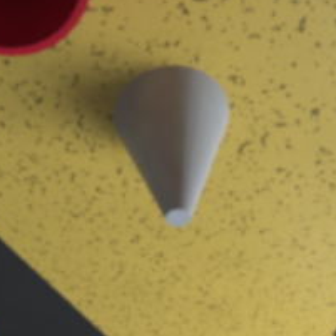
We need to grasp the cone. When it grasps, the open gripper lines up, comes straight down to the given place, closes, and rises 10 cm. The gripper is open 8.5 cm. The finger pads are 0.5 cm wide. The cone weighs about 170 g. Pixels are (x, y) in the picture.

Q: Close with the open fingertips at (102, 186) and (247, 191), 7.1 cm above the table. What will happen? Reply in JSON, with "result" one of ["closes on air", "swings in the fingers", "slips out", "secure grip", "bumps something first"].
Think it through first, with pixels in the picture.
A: Way in: clear.
The fingers overlap it by 2.4 cm from their tips.
Width at the pads: 3.0 cm
Once gripped, the pads press on it about 20° from head-on.
Weight: about 170 g
Center of mass: (172, 143), 0.0 cm horizontally from the middle of where it's gripped
The pads can hold that.
Answer: {"result": "secure grip"}
